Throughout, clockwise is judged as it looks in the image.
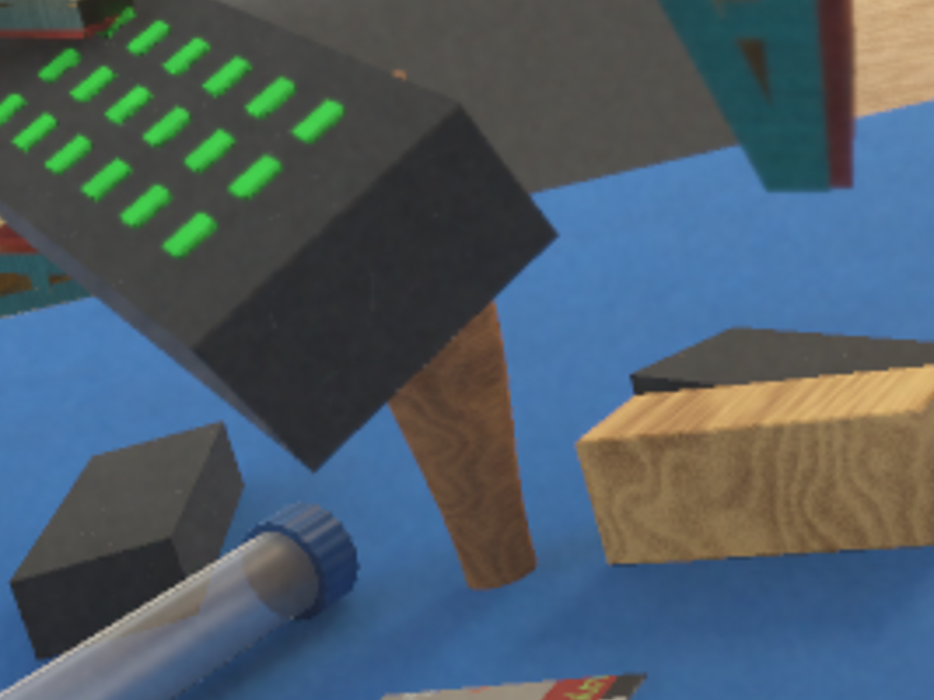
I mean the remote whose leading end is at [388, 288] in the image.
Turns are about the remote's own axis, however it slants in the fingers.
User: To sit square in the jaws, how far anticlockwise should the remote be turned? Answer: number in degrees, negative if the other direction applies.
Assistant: -27
